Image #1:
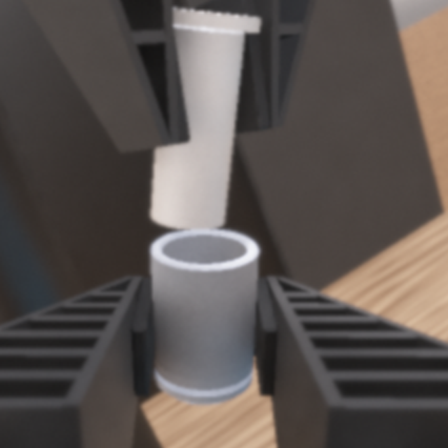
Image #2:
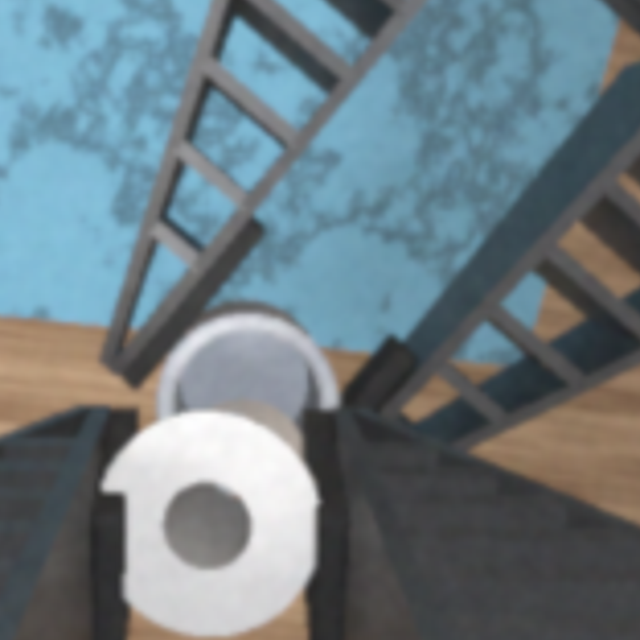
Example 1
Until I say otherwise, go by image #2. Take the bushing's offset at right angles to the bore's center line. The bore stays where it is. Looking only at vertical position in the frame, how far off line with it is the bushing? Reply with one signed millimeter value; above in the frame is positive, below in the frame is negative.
-5.1 mm
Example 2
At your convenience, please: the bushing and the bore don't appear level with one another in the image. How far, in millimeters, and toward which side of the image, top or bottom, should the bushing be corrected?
Toward the top, 5.1 mm
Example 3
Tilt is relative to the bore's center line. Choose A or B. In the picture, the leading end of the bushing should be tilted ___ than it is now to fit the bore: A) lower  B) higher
B
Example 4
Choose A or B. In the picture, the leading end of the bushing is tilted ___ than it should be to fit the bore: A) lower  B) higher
A
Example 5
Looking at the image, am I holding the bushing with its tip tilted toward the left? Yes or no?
No
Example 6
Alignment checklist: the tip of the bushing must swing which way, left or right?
left
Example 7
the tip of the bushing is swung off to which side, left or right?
right
